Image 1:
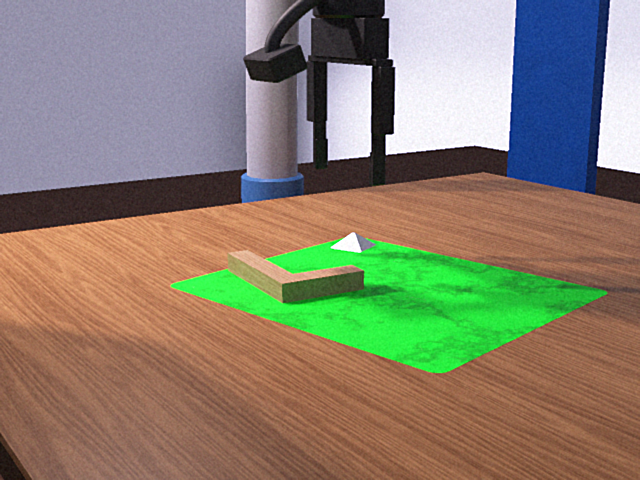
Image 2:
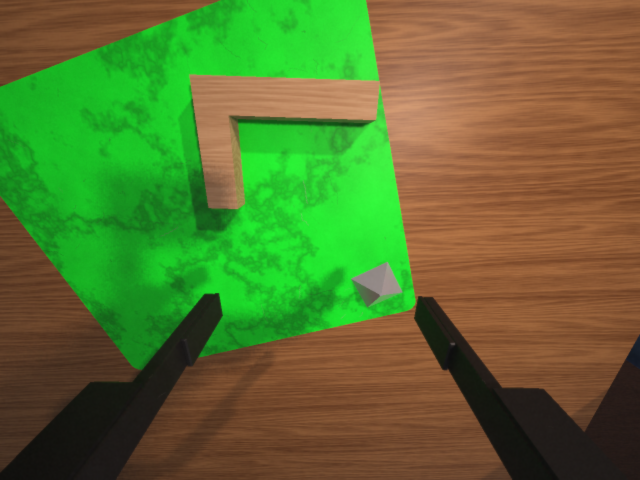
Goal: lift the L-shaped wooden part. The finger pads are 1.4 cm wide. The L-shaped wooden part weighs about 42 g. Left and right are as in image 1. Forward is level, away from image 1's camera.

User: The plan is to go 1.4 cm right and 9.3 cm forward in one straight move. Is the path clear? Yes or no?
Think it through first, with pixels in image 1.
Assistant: Path of the gripper's tip: [347, 176] to [357, 161]
Height above the table: 8.9 cm to 8.9 cm
Nothing is in the way.
Answer: Yes
